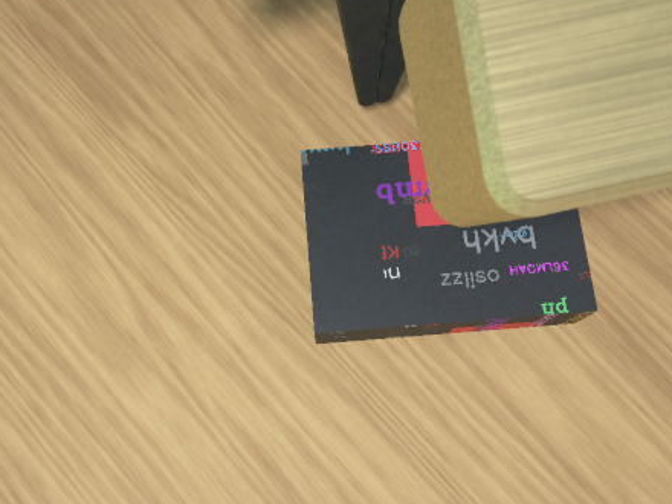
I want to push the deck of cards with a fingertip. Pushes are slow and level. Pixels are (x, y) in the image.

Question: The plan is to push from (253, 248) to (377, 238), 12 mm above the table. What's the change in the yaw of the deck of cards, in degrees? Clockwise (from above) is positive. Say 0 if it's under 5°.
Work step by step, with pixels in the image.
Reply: In the image, it goes mostly right.
The center of mass is at (438, 237). Projected to the push's height, it's at (440, 233).
The push's line passes through the center of mass.
Pushing right, through the center of mass, slides it with almost no turn.
Answer: 0
